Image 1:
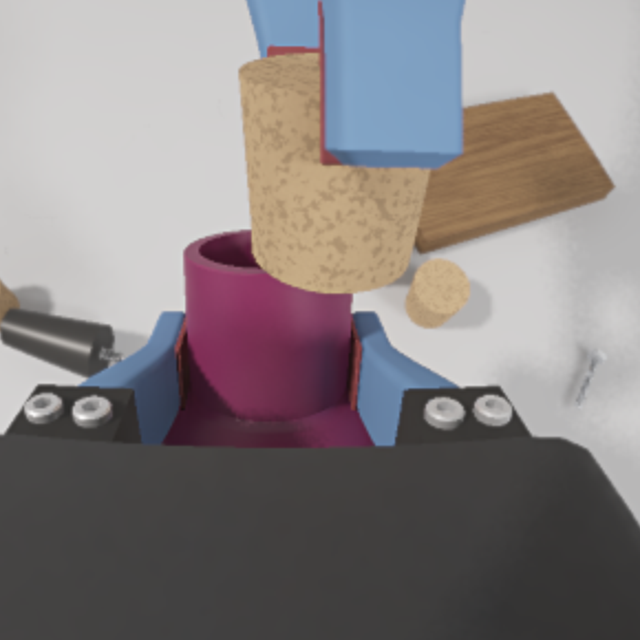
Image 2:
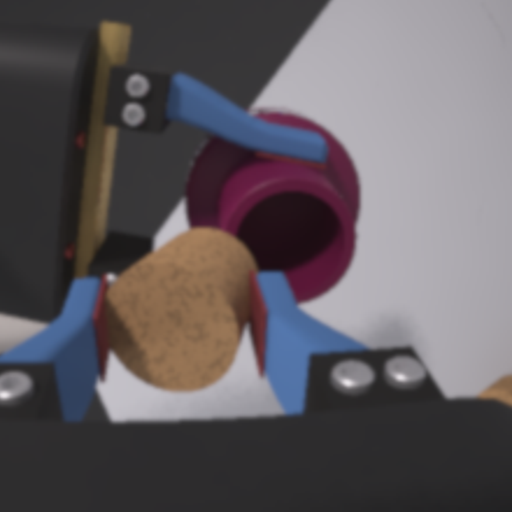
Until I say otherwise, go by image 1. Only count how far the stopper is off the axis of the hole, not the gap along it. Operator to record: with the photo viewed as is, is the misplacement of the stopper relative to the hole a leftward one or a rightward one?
Rightward
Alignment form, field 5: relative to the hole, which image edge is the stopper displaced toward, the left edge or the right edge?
Right edge
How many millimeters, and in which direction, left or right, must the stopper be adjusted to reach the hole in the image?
12 mm, left
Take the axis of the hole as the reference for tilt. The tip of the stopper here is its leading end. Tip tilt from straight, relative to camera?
16° away from the camera.
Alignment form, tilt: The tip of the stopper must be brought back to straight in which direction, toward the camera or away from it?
The tip must be brought back 16° toward the camera.
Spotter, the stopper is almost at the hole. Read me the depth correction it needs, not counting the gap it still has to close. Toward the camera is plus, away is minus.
-20 mm
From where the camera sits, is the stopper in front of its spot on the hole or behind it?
in front
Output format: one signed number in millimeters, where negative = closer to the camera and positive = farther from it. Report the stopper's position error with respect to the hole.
-20
